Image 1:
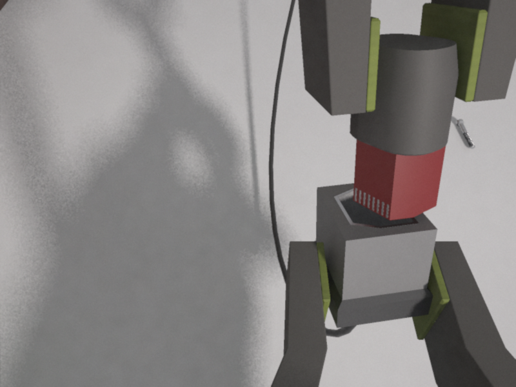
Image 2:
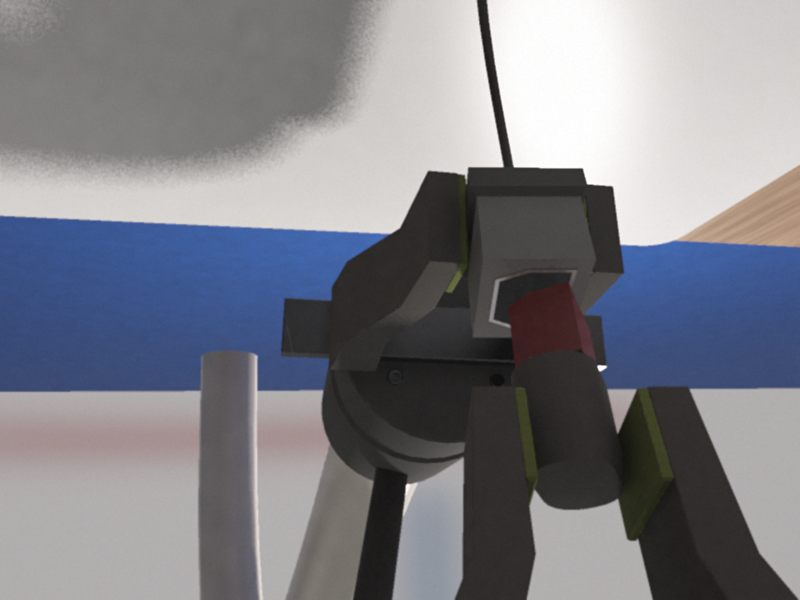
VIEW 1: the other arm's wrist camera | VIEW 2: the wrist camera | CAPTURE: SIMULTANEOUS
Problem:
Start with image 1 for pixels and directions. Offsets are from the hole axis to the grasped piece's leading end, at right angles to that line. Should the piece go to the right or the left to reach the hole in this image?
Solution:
The left
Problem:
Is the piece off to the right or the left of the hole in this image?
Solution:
The right
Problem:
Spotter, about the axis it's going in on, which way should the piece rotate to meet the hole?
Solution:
Clockwise
